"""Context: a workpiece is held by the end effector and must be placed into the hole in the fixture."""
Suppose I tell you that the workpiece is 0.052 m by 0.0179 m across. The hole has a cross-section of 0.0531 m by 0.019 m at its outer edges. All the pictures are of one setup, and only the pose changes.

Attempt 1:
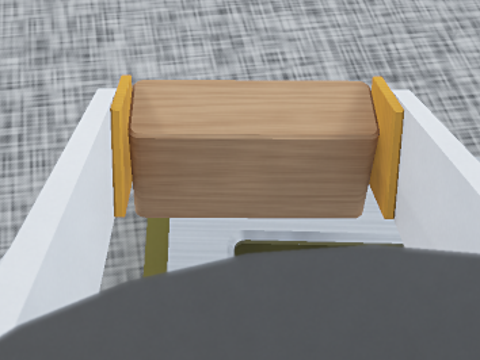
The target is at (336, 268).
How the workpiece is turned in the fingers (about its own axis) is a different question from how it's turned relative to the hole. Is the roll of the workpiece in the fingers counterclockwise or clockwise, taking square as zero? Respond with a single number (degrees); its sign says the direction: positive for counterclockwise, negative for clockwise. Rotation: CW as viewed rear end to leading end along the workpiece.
0
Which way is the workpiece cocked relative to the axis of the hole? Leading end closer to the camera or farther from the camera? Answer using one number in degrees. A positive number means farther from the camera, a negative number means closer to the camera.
-2

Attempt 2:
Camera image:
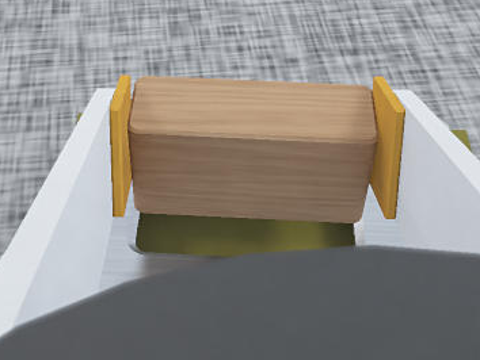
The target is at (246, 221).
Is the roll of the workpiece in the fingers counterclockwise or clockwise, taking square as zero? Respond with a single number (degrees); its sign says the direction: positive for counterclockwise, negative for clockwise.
-3
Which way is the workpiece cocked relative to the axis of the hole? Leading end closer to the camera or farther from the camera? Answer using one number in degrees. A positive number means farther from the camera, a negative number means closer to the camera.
0
